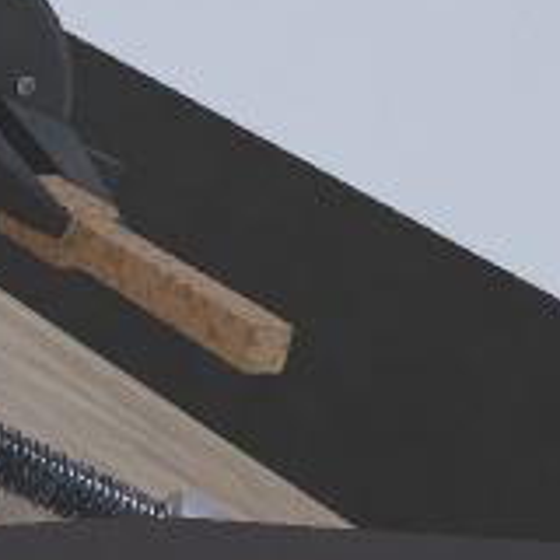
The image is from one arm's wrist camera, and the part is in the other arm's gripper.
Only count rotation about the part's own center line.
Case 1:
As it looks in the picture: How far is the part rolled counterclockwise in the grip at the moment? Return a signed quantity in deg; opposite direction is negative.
17.9

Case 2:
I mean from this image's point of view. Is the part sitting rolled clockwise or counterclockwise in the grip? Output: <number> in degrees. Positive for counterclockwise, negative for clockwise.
17.9

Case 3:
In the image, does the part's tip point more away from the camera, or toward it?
Toward

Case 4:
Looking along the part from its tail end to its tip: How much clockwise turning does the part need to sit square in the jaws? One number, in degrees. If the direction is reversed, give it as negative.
-17.9
